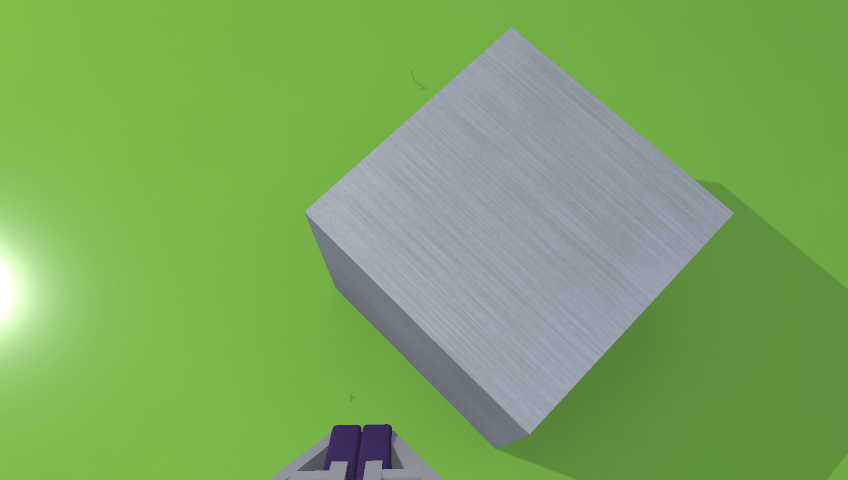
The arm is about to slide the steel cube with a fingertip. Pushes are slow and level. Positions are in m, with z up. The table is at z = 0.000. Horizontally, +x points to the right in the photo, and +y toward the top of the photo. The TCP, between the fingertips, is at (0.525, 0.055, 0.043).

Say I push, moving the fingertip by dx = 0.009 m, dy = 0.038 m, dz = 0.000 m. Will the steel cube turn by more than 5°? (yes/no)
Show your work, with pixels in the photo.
The push goes from (363, 459) to (410, 269).
In the photo, it goes mostly up.
The center of mass is at (502, 256). Projected to the push's height, it's at (509, 238).
The push's line passes left of the center of mass.
Pushing up, left of the center of mass, turns it clockwise.
Answer: yes
